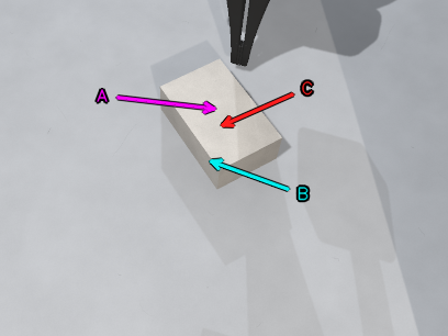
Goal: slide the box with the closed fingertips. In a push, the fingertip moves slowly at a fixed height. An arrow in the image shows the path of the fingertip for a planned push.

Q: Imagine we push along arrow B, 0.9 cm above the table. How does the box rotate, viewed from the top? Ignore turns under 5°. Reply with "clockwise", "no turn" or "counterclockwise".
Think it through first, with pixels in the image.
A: The push goes from (287, 189) to (211, 161).
In the image, it goes mostly left.
The center of mass is at (218, 122).
The push's line passes below the center of mass.
Pushing left, below the center of mass, turns it clockwise.
Answer: clockwise
